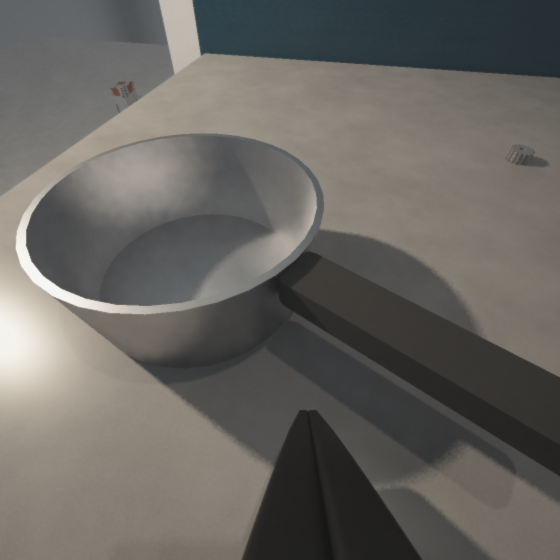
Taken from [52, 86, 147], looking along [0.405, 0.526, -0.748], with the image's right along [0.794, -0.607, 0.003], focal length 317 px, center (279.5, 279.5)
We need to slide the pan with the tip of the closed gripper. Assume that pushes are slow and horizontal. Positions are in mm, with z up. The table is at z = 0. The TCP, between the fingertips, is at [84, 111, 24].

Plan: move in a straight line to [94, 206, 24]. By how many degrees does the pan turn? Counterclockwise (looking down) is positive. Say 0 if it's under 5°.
0
